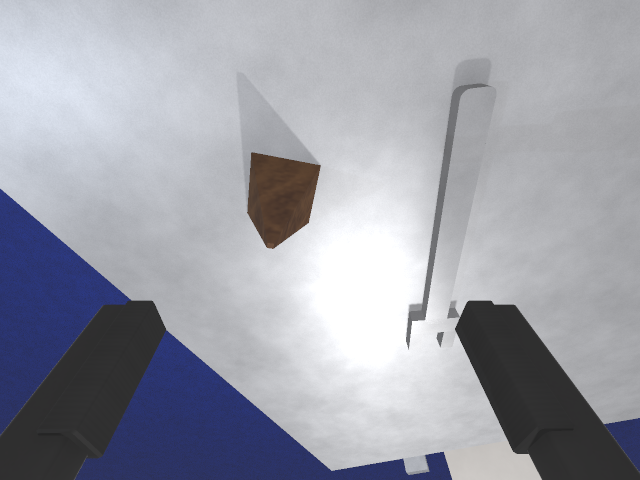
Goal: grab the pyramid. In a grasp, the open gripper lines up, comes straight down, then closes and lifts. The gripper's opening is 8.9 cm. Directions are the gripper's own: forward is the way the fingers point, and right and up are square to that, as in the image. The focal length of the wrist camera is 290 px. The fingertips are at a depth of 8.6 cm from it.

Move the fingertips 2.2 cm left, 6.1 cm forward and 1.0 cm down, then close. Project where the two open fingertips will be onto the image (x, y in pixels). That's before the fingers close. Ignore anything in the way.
(176, 230) and (358, 231)

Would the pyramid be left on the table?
Yes

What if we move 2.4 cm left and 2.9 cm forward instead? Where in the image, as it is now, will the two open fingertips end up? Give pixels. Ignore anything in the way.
(129, 255) and (366, 256)

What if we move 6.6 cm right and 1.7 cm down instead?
(375, 349) and (636, 348)
